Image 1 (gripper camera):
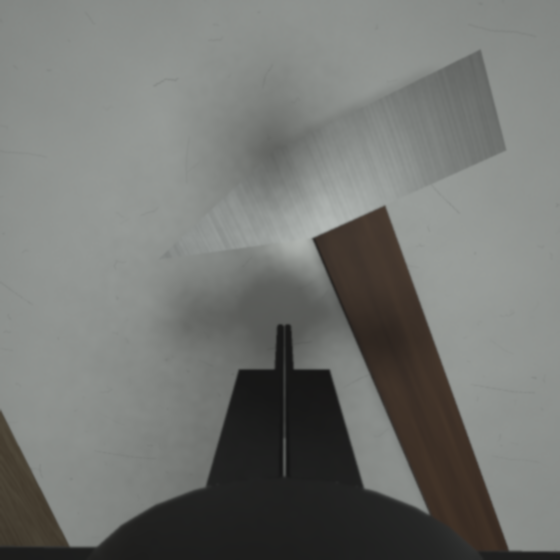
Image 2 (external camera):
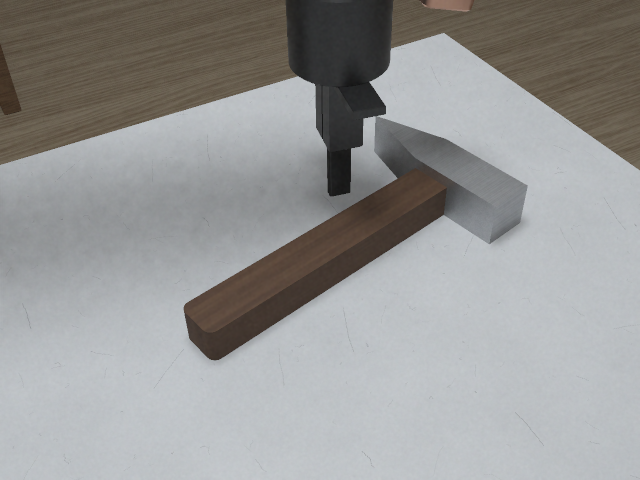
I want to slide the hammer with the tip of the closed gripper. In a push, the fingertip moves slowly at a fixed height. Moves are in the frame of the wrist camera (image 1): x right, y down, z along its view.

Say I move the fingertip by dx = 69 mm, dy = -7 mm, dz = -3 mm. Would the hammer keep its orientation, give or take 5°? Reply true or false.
false
